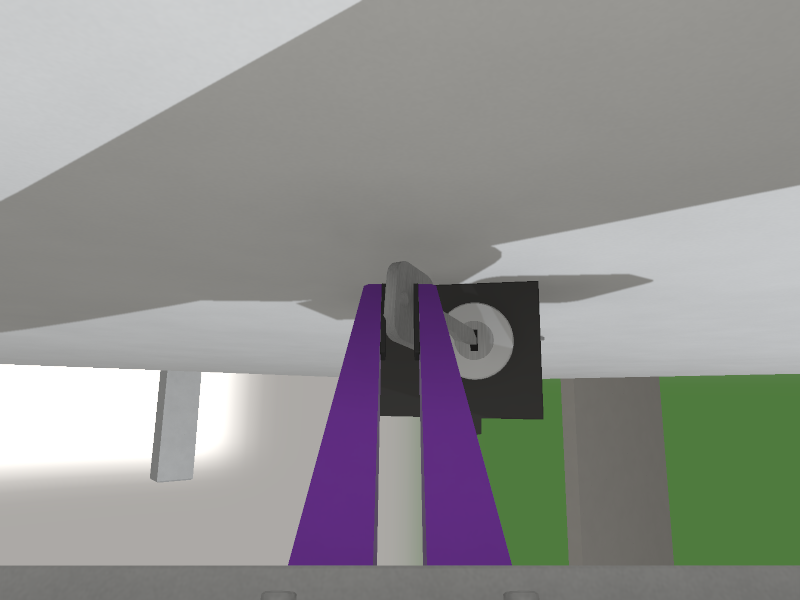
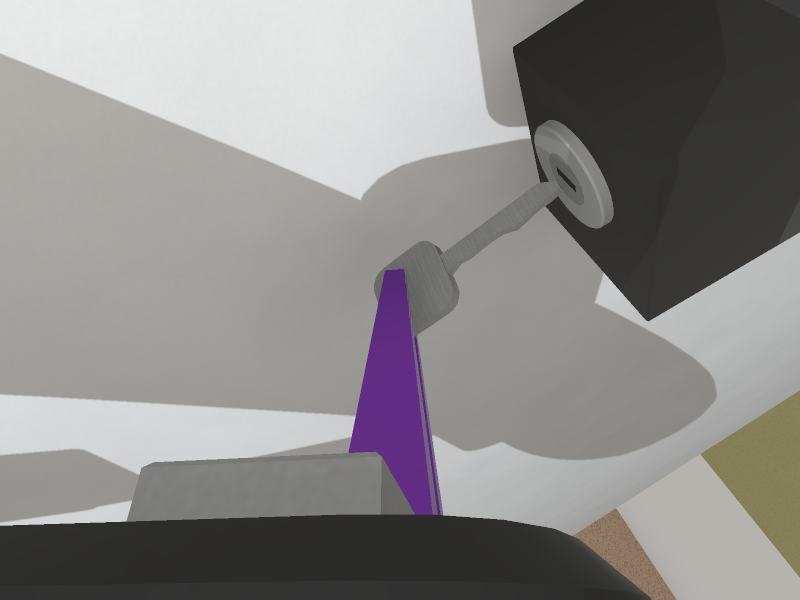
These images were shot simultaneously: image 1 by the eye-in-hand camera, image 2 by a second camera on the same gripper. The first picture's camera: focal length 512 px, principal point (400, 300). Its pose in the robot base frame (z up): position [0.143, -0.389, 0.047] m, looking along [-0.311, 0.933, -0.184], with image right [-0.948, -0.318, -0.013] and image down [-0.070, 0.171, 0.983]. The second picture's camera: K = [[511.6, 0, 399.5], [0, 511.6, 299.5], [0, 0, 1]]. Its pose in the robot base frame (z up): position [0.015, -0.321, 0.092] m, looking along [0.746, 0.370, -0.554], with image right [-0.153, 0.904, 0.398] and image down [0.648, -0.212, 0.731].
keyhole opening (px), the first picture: (473, 340)
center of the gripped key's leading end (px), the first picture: (473, 341)
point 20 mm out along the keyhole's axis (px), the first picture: (466, 332)
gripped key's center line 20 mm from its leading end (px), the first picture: (445, 325)
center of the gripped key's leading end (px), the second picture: (559, 185)
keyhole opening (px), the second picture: (566, 179)
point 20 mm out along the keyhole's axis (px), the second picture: (481, 232)
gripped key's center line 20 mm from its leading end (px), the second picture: (480, 243)
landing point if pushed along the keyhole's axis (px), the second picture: (567, 180)
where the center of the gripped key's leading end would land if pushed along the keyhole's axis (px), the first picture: (474, 342)
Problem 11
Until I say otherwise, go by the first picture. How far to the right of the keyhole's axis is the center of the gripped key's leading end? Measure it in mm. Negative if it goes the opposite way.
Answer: 0.1
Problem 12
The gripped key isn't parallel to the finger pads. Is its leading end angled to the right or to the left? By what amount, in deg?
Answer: 31° right
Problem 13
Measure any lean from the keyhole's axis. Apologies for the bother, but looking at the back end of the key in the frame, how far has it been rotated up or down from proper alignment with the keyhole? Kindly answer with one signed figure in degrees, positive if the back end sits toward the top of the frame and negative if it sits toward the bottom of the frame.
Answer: +7°
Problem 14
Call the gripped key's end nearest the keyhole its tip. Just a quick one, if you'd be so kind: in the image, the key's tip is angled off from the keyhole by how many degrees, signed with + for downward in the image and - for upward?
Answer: +7°
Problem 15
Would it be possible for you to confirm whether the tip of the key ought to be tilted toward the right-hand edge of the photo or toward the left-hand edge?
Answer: It ought to be tilted toward the left-hand edge.
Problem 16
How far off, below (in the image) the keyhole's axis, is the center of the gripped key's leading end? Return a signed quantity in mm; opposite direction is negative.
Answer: 0.6
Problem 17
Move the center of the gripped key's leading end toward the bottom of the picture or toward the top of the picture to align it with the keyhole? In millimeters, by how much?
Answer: 0.6 mm up
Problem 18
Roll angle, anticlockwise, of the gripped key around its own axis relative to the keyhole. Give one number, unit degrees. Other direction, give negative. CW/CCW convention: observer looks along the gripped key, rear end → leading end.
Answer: 0
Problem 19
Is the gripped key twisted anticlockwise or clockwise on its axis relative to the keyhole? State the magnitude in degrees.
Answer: 0°
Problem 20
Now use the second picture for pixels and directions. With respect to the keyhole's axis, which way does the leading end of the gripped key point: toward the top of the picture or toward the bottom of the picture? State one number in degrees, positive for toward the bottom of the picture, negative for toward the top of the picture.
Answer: -4
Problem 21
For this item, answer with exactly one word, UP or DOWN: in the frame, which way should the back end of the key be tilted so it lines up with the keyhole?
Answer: UP
